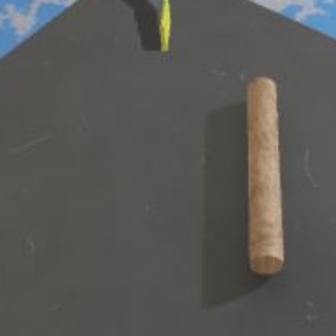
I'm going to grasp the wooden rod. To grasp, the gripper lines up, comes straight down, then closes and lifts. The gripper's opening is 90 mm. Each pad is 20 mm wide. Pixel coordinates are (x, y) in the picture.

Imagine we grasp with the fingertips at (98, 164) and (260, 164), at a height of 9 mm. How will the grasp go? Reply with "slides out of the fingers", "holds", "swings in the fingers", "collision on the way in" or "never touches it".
collision on the way in
